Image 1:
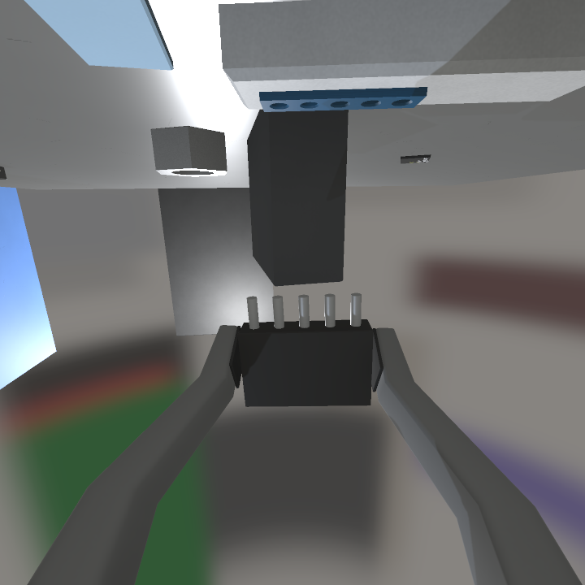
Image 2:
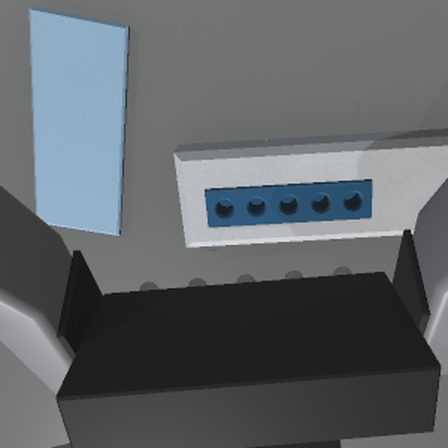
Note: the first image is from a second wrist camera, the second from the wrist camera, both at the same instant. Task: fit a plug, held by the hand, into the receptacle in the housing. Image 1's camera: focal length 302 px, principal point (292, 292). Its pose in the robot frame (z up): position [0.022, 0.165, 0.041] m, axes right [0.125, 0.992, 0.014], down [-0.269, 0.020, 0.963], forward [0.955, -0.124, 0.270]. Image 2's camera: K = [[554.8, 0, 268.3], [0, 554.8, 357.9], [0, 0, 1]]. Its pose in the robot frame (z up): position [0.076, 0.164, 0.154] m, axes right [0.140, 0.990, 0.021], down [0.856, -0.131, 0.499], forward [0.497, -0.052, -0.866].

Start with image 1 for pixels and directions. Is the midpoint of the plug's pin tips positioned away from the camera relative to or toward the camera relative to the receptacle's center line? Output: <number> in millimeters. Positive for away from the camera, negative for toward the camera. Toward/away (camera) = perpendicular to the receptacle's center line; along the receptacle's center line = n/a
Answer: -1.6
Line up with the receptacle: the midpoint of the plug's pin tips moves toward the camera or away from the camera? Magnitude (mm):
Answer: Away, 1.6 mm
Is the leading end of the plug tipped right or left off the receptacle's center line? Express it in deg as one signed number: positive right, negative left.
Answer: -1.8
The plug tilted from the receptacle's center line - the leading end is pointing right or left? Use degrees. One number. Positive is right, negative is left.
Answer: -1.8
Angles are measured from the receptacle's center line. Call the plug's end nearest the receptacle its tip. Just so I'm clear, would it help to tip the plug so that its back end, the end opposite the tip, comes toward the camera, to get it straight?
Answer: Yes
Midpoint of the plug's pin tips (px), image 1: (303, 296)
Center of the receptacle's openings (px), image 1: (340, 104)
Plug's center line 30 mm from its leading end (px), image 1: (306, 381)
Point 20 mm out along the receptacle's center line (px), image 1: (338, 185)
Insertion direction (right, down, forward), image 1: [-0.01, -0.96, -0.27]
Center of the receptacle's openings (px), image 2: (289, 204)
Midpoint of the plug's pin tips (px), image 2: (246, 282)
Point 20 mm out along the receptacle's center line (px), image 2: (293, 228)
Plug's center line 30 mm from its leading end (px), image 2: (251, 383)
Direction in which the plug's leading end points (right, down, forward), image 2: [-0.05, -0.52, 0.85]
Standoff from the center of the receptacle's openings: 52.0 mm
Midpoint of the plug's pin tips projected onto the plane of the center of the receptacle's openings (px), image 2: (249, 202)
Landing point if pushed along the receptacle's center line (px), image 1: (302, 104)
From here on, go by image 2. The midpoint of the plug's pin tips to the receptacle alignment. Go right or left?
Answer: Right
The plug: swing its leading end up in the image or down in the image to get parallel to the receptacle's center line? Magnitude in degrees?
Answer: Down, 1.3°
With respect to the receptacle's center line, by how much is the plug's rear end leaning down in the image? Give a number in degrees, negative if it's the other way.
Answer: +1.3
